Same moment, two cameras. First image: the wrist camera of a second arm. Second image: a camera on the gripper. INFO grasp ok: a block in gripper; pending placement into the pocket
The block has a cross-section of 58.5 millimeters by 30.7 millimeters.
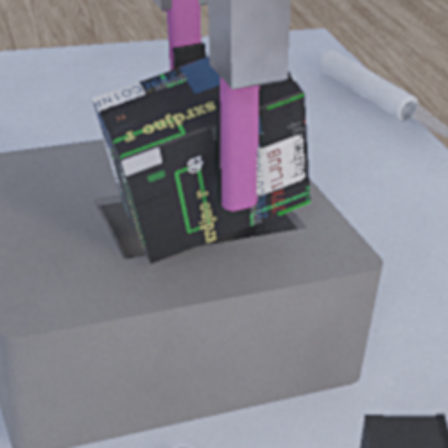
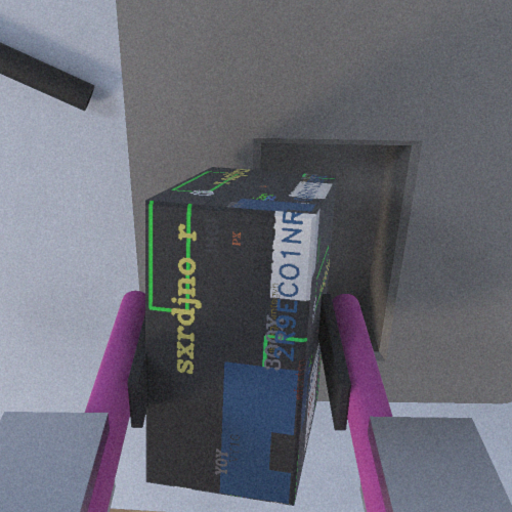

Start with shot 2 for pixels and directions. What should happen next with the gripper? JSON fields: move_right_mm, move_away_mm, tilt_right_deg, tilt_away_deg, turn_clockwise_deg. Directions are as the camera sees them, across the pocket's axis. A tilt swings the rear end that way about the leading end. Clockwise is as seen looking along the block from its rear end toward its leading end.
{"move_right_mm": 16.3, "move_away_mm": 3.1, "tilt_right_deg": 9, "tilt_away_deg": 17, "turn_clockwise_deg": 0}
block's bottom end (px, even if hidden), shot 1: (215, 204)
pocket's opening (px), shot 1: (198, 213)
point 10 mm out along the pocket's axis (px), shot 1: (199, 189)
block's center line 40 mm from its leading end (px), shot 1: (200, 118)
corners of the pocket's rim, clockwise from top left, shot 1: (98, 200), (259, 176), (300, 226), (127, 255)
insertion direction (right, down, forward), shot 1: [-0.03, 0.79, 0.62]
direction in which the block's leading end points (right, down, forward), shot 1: [0.15, 0.58, 0.80]
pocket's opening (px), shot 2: (326, 260)
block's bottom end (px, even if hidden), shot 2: (267, 285)
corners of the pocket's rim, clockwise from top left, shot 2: (261, 145), (413, 148), (380, 355), (254, 353)
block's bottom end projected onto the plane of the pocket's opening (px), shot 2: (266, 258)
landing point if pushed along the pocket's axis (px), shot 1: (213, 237)
